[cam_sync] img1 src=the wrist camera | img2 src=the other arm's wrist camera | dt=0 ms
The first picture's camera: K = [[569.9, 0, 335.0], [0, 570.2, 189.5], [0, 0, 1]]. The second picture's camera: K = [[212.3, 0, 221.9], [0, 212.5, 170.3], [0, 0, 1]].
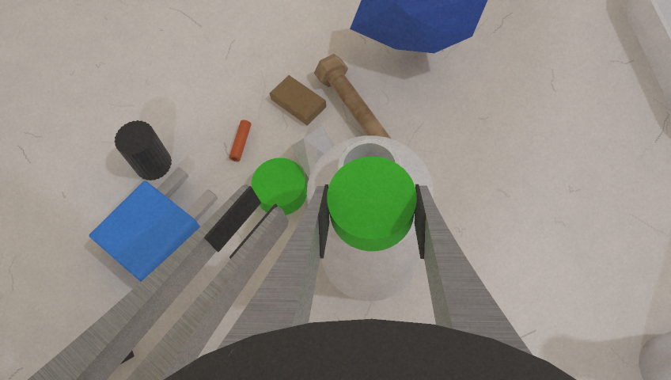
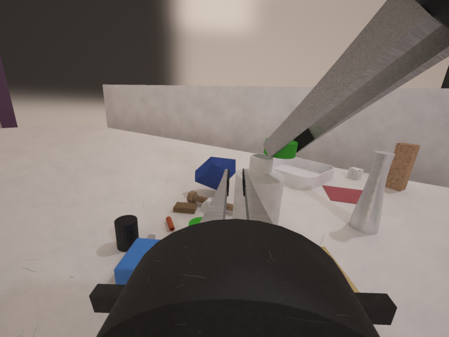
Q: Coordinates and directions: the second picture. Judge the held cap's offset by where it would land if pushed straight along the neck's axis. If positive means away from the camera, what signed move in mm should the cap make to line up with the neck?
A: +13 mm

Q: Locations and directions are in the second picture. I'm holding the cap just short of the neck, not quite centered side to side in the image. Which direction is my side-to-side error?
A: Rightward.

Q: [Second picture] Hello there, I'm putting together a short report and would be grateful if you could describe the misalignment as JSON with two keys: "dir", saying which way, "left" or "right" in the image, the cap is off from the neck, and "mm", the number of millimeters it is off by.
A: {"dir": "right", "mm": 16}
